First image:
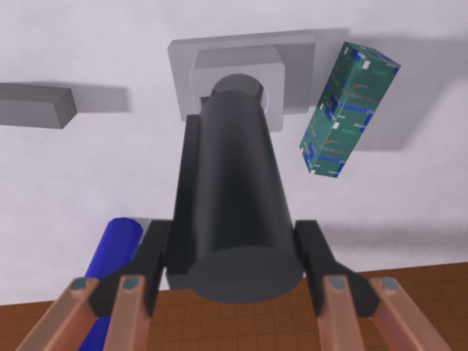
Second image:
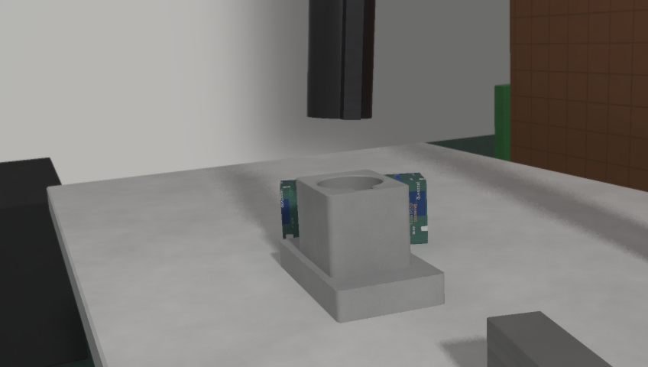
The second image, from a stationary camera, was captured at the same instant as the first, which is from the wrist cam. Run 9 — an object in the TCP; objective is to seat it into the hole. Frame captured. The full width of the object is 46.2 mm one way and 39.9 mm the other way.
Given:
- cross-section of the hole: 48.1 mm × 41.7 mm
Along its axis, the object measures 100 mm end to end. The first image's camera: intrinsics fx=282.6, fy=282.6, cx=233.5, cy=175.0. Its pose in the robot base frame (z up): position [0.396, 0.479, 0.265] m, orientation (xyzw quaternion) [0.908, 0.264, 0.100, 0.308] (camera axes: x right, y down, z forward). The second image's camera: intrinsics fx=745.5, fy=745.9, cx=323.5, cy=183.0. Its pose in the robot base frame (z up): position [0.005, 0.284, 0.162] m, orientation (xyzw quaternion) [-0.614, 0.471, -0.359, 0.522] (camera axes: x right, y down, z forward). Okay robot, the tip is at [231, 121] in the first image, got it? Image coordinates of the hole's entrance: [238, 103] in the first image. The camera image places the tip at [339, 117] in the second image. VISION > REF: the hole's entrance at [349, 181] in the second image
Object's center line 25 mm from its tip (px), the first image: [234, 146]
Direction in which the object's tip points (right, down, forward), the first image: [-0.05, -0.68, 0.73]
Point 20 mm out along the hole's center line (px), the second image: [348, 150]
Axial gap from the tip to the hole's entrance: 41.7 mm
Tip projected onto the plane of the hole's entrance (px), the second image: [342, 184]
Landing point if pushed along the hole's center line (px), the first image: [231, 94]
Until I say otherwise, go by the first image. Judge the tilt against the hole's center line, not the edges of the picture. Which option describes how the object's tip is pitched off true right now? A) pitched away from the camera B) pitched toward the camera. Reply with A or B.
B
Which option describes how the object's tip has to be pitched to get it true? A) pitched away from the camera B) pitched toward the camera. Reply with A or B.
A
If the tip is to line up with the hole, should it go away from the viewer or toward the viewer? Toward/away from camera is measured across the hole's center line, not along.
Away
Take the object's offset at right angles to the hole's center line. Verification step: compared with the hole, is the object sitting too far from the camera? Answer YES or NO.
NO
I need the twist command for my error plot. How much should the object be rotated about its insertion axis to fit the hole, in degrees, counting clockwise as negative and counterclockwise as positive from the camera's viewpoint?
4°
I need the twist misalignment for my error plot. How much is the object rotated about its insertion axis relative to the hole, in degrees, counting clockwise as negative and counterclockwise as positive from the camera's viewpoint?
-4°
